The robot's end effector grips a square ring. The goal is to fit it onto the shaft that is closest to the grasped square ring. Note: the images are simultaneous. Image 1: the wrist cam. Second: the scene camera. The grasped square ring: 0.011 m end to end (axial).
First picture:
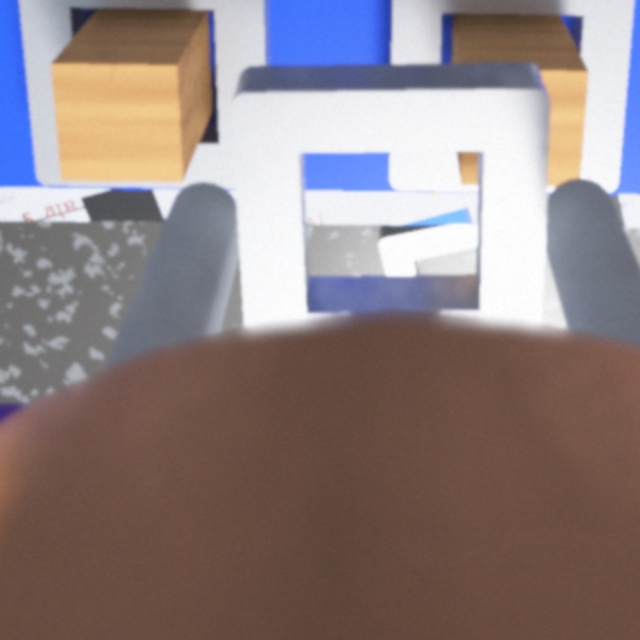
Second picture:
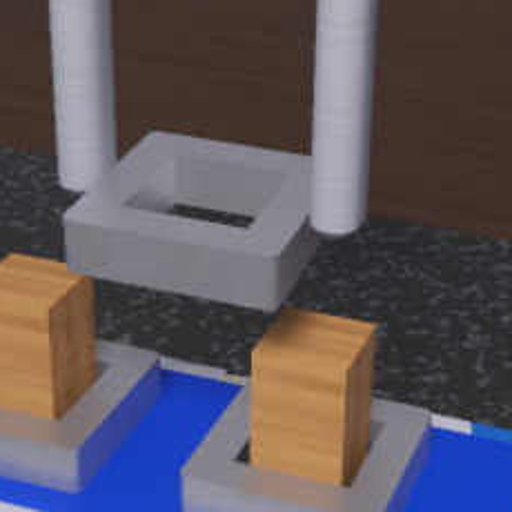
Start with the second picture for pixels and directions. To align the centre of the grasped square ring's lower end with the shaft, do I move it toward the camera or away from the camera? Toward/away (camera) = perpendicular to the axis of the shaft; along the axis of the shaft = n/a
toward
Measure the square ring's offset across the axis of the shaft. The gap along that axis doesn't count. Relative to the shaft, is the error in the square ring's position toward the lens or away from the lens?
Away from the lens
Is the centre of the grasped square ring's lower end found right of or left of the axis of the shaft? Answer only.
left
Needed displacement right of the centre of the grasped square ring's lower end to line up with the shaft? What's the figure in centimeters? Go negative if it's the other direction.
2.1
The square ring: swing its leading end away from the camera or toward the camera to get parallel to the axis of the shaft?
toward
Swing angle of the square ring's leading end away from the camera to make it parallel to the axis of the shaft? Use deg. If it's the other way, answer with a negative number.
-2.6
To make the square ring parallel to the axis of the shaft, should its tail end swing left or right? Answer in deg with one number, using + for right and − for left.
0.3
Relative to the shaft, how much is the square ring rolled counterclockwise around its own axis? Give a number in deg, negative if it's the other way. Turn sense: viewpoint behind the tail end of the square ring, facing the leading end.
1.4
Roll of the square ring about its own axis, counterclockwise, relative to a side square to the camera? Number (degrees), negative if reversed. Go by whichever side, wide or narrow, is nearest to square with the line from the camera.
-21.8
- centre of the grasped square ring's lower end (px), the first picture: [391, 199]
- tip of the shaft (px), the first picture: [523, 129]
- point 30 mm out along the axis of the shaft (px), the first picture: [546, 203]
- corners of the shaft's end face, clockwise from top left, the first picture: [464, 69], [589, 71], [580, 187], [460, 185]
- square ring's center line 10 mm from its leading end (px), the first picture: [392, 230]
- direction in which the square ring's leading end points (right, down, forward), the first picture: [-0.03, -0.41, 0.91]
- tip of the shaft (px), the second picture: [315, 337]
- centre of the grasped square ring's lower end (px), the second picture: [209, 240]
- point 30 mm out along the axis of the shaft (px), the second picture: [320, 201]
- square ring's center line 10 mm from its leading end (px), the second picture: [209, 195]
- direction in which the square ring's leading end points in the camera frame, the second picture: [-0.04, 0.88, 0.48]
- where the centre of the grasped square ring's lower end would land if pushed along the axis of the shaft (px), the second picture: [209, 327]
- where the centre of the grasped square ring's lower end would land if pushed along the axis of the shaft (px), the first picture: [391, 152]
